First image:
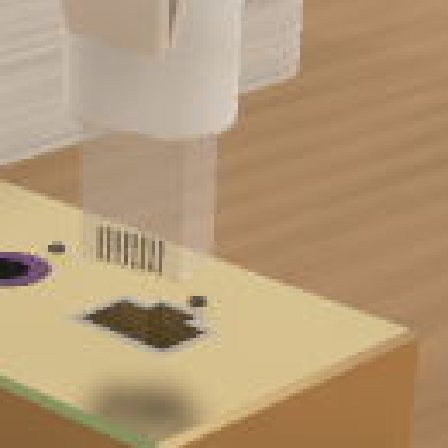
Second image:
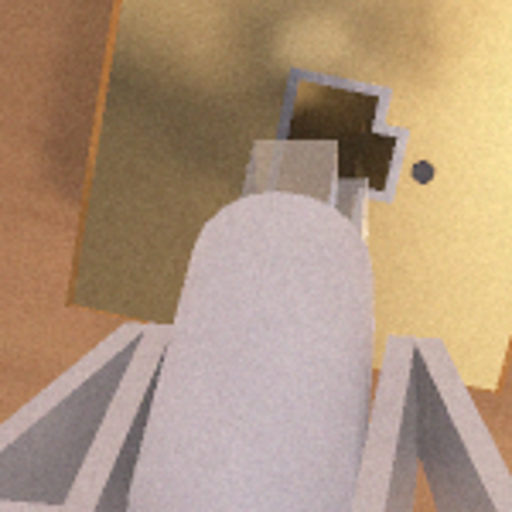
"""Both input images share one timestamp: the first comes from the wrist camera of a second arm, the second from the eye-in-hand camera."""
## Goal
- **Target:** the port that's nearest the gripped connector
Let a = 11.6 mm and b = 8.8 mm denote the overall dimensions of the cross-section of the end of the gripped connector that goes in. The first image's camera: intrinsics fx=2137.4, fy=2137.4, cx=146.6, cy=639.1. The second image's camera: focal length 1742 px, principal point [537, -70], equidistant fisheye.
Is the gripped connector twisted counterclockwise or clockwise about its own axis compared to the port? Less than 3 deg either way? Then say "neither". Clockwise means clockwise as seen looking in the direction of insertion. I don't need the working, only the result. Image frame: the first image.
Counterclockwise
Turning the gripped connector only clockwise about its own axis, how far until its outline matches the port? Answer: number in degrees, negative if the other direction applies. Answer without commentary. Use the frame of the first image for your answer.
13
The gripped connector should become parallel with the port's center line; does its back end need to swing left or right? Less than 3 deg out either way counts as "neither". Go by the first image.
neither
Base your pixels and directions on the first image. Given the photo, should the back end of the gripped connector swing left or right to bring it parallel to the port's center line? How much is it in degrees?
0 deg
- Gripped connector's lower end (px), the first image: [146, 261]
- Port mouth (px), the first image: [143, 325]
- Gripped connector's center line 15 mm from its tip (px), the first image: [150, 116]
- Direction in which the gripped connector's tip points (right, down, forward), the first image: [-0.03, 0.85, 0.53]
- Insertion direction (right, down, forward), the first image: [-0.02, 0.85, 0.52]
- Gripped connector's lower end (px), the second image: [298, 205]
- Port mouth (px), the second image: [325, 151]
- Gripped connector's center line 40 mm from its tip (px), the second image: [252, 495]
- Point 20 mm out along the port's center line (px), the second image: [310, 261]
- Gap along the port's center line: 7.9 mm
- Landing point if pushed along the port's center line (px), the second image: [305, 164]
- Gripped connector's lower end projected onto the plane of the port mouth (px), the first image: [144, 333]
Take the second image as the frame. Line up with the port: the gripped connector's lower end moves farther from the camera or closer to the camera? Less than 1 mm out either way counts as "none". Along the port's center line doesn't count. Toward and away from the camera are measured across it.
Closer
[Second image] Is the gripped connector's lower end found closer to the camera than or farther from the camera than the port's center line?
Farther
